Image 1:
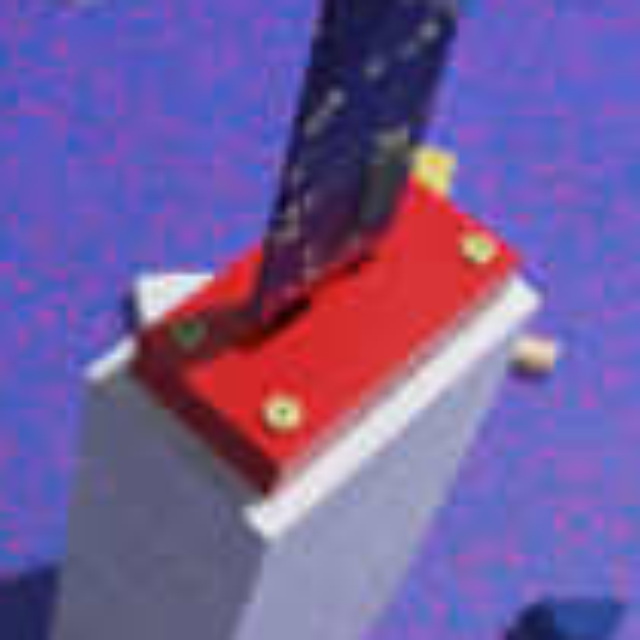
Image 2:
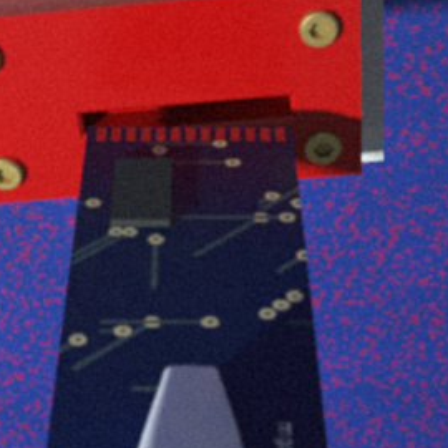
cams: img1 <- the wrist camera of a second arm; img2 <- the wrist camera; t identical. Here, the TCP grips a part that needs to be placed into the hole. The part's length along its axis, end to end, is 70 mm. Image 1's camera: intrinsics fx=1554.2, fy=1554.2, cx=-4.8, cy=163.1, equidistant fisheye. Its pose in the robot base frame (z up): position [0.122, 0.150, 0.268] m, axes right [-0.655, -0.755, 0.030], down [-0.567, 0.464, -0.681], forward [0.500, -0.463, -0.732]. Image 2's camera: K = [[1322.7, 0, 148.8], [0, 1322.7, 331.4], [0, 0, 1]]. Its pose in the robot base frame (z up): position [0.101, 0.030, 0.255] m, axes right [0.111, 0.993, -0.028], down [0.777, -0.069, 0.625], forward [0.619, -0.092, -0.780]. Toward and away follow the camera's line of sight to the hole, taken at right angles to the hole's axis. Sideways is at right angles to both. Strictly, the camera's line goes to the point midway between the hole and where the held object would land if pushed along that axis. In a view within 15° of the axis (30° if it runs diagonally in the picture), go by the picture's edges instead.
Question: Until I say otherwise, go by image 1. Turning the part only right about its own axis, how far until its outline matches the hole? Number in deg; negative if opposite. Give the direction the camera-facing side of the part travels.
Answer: 5.5
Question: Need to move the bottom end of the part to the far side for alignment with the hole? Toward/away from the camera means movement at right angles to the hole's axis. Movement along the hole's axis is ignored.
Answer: yes
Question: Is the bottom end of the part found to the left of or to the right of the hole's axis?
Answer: right
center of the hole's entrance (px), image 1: (306, 296)
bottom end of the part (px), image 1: (320, 276)
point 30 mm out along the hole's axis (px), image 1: (346, 157)
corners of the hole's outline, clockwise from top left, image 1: (231, 342), (361, 240), (377, 253), (247, 356)
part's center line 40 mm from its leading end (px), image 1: (378, 75)
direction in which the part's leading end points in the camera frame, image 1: [-0.03, 0.68, 0.73]
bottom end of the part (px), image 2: (189, 131)
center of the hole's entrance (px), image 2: (186, 116)
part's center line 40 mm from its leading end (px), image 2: (188, 311)
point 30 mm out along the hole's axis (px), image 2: (184, 238)
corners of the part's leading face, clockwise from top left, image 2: (87, 126), (292, 126), (291, 136), (88, 136)
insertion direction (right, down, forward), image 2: [0.03, -0.63, 0.78]
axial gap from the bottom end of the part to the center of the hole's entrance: 6.8 mm
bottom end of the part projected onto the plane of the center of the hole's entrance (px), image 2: (189, 106)
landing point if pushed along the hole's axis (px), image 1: (311, 305)
